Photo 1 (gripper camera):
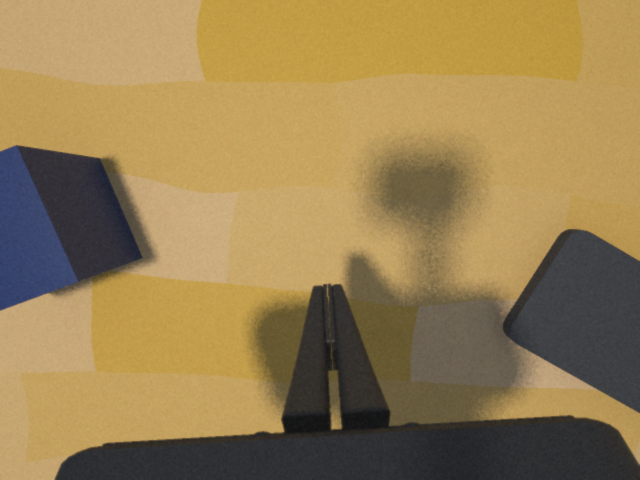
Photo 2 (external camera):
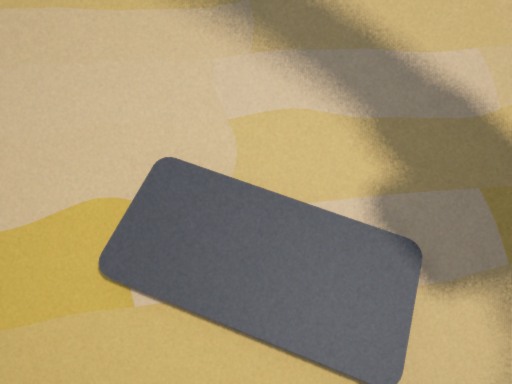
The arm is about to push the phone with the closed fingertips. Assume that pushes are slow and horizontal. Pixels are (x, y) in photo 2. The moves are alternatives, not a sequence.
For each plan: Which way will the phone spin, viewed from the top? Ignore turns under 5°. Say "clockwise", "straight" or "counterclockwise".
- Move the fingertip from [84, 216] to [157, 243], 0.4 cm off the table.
straight
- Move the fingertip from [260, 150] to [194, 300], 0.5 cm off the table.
counterclockwise
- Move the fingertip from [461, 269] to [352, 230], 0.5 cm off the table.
counterclockwise
